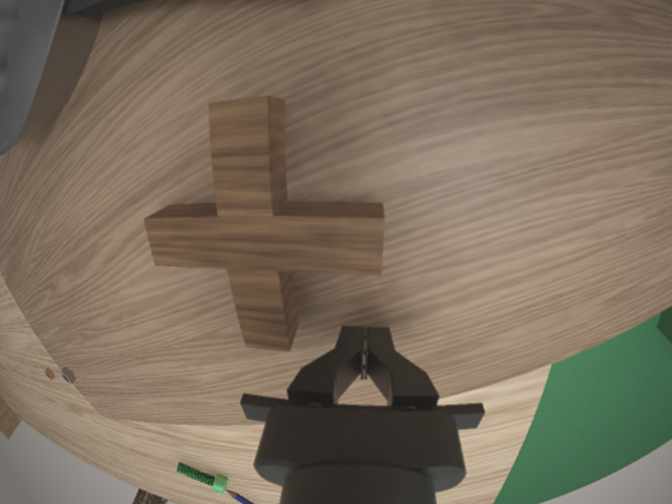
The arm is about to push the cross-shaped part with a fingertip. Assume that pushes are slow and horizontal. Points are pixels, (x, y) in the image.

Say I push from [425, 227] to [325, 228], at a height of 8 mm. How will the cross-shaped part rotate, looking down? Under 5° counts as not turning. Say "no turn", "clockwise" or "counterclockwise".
no turn
